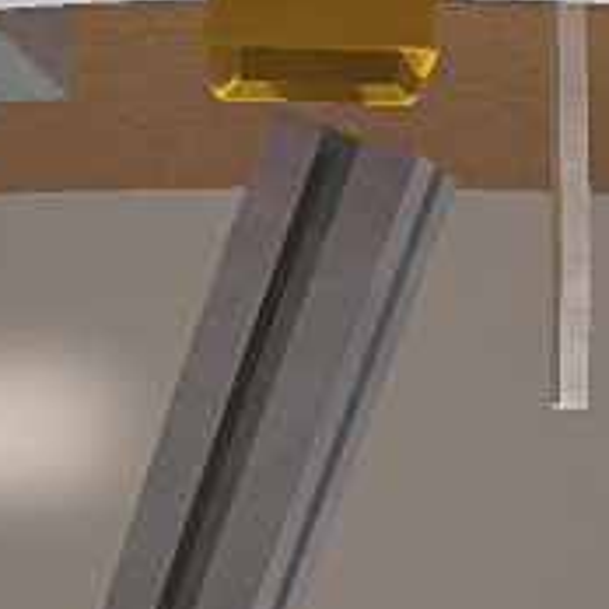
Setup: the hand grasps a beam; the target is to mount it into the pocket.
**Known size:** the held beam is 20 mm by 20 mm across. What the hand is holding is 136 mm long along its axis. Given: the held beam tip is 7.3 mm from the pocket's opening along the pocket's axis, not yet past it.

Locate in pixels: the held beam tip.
(370,144)
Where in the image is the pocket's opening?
(317,76)
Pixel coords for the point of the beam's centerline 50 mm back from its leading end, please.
(243,498)
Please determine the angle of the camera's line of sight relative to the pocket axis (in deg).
75 degrees
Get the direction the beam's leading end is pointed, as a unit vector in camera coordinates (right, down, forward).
[0.34, -0.92, -0.20]
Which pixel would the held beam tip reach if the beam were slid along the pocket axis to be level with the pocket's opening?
(372,91)
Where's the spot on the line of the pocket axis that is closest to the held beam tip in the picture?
(316,132)
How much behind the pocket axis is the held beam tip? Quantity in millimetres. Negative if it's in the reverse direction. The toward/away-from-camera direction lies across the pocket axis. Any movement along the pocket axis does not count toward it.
+6.7
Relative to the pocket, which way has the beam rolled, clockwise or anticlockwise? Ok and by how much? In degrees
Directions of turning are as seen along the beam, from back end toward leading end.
anticlockwise, 22 degrees
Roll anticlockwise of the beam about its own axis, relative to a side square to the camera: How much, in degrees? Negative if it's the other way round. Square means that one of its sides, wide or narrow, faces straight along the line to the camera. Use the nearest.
+21
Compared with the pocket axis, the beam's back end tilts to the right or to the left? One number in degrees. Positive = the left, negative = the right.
+19
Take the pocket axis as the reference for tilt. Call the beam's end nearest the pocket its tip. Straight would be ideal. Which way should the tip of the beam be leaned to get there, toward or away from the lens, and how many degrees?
Away from the lens, 7°
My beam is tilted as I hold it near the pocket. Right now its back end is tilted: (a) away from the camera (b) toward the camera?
a
